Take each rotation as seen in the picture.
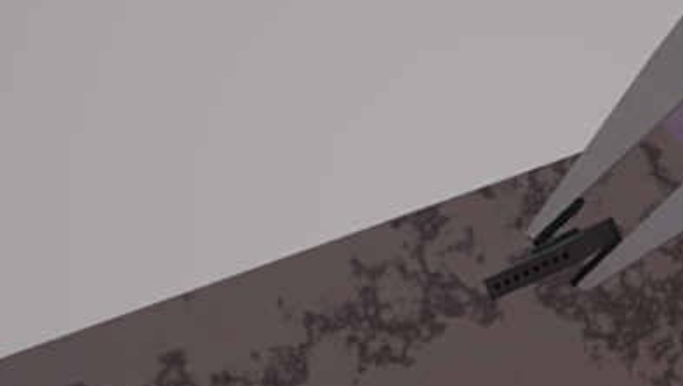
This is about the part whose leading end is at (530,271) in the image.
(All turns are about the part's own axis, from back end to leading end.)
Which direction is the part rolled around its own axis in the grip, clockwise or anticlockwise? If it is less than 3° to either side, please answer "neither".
Clockwise
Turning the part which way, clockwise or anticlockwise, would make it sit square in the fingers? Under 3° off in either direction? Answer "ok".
Anticlockwise
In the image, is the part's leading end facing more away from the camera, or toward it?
Toward
